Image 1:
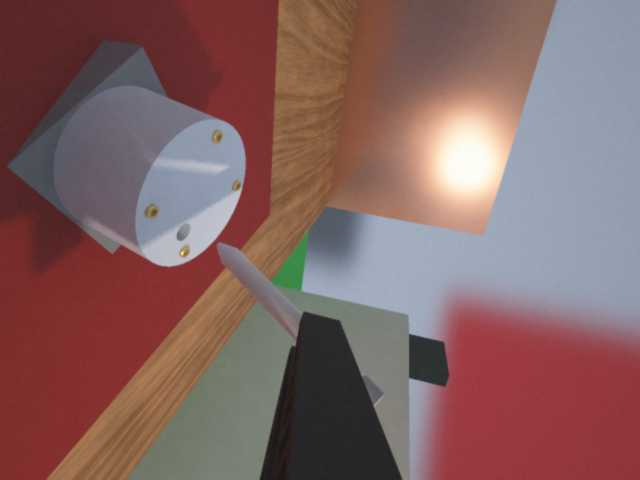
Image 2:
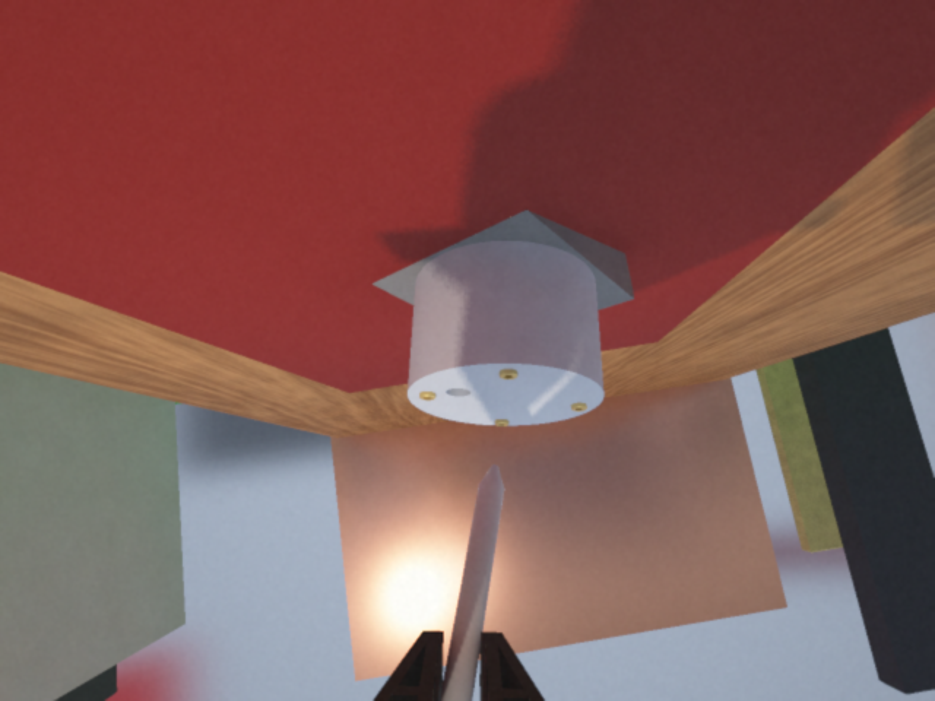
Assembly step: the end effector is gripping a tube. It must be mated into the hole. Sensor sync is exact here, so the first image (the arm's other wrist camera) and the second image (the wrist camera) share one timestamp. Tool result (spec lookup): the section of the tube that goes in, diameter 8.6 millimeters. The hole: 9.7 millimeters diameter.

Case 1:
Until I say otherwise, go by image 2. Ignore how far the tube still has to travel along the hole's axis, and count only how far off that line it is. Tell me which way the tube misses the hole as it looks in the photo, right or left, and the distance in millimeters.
Right, 13.7 millimeters
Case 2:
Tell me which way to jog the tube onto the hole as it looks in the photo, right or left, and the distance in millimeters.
Left, 13.7 millimeters
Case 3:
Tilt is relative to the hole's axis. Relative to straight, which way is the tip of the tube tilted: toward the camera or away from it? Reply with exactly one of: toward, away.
away
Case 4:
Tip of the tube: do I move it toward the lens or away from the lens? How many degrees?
Toward the lens, 14°
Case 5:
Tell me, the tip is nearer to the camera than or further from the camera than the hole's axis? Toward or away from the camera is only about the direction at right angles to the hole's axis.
nearer
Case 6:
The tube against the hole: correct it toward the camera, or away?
away
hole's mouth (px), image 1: (183, 232)
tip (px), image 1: (218, 244)
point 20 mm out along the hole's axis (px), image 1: (215, 249)
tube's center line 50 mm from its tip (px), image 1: (297, 326)
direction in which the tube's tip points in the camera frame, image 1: [-0.69, -0.60, 0.39]
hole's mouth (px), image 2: (458, 392)
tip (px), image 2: (495, 466)
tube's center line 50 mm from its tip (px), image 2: (468, 626)
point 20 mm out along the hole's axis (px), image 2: (456, 443)
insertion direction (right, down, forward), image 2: [0.03, -0.92, 0.39]
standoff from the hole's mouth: 31.1 mm
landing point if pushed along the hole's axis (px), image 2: (495, 379)
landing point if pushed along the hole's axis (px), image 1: (162, 215)
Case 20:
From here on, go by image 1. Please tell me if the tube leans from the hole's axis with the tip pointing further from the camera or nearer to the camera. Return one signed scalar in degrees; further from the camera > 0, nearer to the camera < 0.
7
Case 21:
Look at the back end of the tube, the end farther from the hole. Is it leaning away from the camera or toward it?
Toward it
